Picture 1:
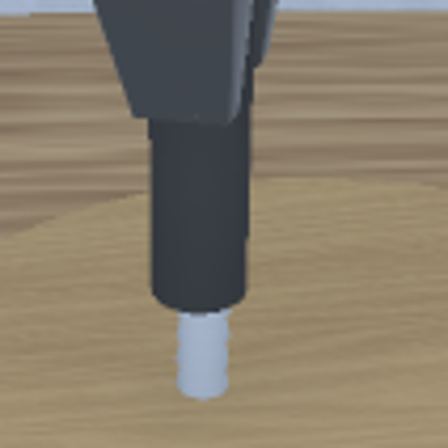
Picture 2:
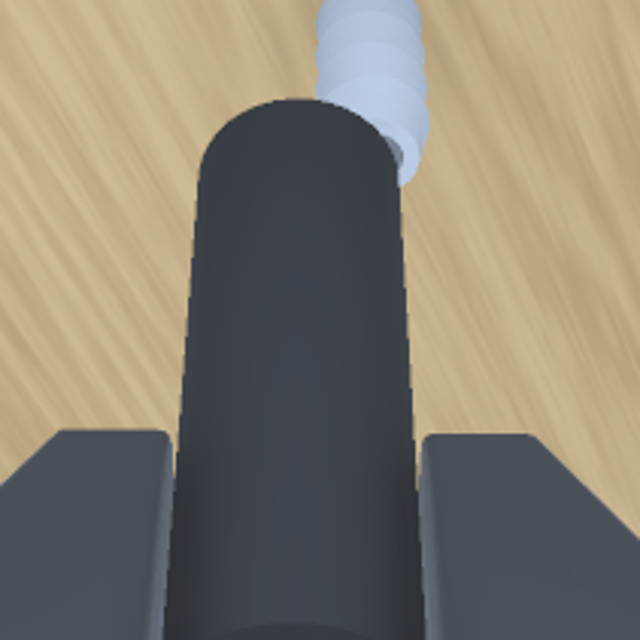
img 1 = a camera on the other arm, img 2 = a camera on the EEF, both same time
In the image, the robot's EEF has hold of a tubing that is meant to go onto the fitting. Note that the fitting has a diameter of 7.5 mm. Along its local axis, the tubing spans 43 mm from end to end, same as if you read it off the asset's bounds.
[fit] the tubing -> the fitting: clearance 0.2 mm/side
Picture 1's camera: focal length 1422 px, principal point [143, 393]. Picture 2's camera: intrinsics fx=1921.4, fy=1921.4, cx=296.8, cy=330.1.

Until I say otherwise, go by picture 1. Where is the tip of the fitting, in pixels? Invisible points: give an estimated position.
[203, 285]
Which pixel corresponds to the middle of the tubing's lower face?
[198, 290]
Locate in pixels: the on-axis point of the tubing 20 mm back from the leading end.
[200, 152]
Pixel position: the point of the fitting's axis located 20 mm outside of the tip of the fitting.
[205, 151]
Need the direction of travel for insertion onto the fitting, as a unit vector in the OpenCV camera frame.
[0.01, 0.82, 0.57]
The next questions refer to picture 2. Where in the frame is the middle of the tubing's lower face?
[298, 180]
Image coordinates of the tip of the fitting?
[374, 158]
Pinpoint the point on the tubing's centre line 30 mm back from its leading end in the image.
[295, 517]
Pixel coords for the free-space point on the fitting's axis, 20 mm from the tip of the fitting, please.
[382, 361]
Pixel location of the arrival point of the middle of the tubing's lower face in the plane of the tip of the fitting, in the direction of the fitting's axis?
[298, 162]
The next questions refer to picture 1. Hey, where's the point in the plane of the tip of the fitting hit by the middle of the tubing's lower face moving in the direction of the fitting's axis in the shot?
[198, 303]
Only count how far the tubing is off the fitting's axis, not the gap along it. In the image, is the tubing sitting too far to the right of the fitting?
No
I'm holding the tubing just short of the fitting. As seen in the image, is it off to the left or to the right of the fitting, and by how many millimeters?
To the left, 0.7 mm
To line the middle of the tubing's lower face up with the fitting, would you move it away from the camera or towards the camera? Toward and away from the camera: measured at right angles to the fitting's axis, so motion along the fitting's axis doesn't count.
away
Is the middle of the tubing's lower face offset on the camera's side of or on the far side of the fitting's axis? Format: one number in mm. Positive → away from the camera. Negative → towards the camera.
-4.8
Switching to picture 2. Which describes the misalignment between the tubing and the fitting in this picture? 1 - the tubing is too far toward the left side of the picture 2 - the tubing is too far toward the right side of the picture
1
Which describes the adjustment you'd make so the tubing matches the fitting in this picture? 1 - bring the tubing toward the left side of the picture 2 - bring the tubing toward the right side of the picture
2
